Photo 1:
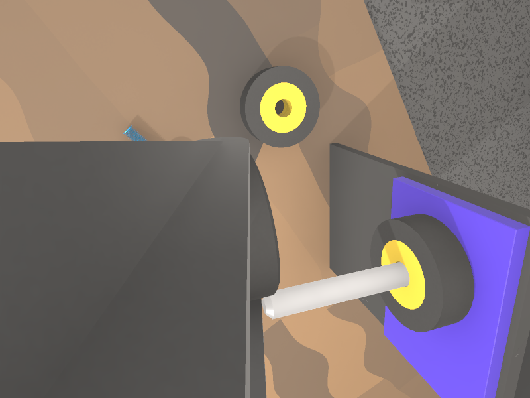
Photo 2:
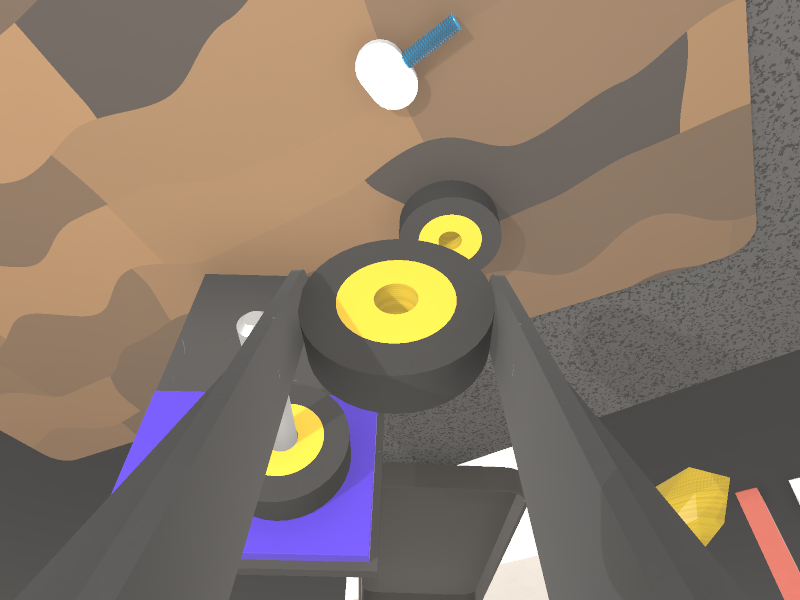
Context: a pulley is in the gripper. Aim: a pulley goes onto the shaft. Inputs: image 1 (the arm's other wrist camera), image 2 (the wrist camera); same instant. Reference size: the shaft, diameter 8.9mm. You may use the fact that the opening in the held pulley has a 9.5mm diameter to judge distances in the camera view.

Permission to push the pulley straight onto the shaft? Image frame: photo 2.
No. Swing the pulley's back end 3 deg to the right, pivoting on its leading end. Shift the pulley 33 mm to the left and 14 mm away from the viewer. Then push it straight on.
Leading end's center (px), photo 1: (256, 220)
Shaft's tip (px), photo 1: (264, 306)
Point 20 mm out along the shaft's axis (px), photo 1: (204, 321)
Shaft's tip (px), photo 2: (253, 318)
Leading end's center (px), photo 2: (398, 339)
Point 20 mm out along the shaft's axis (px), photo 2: (238, 253)
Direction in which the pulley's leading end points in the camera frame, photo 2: [0.03, 0.72, 0.69]
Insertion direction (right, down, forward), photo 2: [-0.02, 0.72, 0.69]
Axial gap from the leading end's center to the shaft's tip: 2 mm
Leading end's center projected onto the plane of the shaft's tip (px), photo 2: (397, 345)
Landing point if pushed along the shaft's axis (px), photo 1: (263, 218)
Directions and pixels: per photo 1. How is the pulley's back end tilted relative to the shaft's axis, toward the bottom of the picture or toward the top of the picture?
Down
